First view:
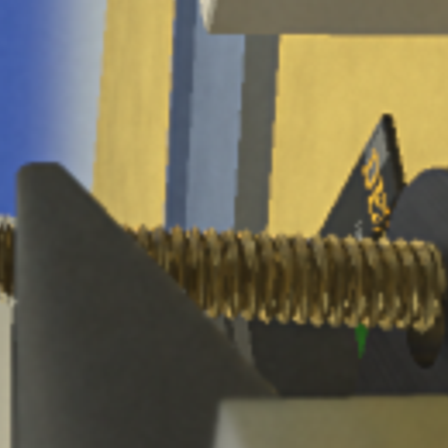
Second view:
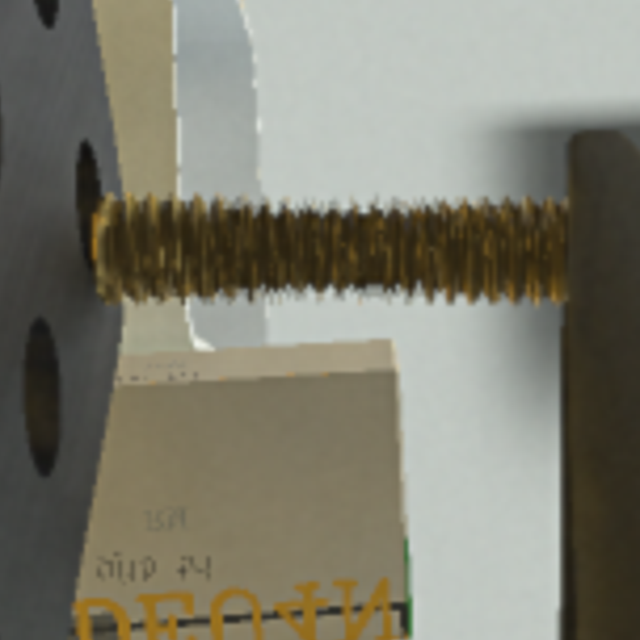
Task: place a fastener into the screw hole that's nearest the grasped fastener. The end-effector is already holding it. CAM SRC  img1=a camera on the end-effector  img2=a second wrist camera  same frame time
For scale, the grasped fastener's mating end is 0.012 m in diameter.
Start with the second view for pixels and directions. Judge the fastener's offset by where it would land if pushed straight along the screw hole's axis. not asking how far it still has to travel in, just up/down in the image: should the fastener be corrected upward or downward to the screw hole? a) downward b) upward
b
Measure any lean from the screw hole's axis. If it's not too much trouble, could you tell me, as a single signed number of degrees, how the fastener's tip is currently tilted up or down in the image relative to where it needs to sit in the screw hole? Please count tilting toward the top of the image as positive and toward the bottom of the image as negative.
+3.4°
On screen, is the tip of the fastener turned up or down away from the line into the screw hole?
up
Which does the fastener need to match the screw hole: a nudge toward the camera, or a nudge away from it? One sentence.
It needs a nudge toward the camera.
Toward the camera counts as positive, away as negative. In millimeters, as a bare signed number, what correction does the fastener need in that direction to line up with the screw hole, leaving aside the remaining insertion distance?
2.4
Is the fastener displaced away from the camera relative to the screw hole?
Yes
